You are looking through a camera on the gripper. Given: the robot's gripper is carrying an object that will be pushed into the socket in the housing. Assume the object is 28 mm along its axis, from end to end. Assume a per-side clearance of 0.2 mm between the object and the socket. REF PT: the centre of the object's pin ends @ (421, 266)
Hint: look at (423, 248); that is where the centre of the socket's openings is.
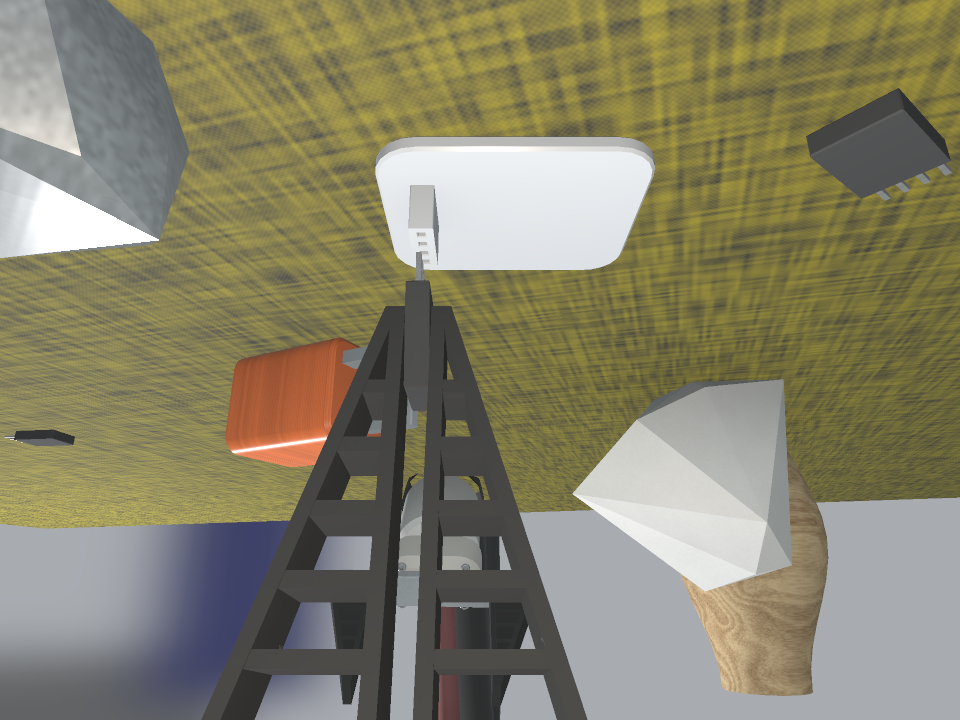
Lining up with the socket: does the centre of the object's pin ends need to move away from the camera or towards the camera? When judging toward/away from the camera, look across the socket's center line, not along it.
towards

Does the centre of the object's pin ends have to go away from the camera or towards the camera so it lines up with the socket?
towards

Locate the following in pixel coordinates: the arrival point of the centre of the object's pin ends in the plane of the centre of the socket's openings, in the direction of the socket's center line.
(421, 258)

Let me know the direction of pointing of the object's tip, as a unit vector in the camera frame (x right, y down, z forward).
[-0.03, -0.93, 0.36]

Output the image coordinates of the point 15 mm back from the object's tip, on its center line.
(420, 335)

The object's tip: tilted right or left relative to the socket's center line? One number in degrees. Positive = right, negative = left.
-1

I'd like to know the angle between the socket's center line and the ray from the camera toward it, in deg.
61
